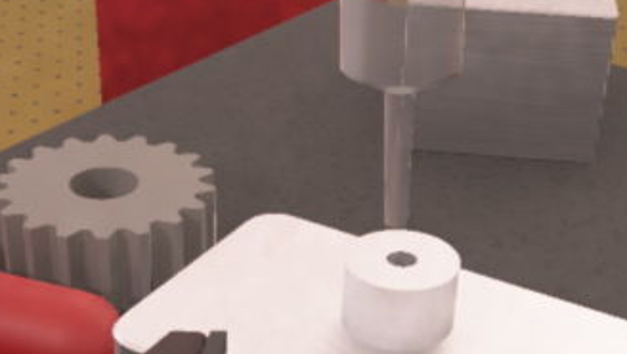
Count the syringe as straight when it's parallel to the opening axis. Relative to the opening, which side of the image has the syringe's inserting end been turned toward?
Right

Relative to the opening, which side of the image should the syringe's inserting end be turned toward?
Left

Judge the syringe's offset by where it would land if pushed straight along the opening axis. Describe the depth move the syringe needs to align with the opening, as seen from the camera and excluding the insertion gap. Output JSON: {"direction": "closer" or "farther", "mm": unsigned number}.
{"direction": "farther", "mm": 5}

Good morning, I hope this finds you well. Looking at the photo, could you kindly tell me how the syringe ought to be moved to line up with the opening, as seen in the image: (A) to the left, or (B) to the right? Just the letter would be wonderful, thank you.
B

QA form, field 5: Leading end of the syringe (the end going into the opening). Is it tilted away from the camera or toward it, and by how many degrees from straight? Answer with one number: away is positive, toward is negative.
-4°

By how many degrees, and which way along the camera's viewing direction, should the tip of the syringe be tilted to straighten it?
4° away from the camera

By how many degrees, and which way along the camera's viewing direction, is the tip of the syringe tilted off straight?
4° toward the camera
